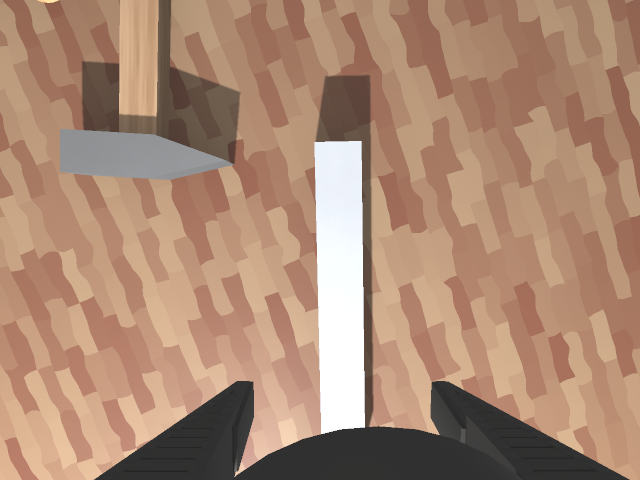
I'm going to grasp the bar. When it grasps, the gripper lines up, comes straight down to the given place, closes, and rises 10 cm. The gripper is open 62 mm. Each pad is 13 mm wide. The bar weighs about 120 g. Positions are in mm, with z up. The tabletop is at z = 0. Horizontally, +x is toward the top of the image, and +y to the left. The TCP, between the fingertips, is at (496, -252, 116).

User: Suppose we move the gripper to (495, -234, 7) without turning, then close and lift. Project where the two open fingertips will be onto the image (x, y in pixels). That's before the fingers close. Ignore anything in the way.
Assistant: (253, 313) and (351, 313)

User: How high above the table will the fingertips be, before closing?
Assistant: 7 mm

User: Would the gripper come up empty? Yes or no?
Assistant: Yes
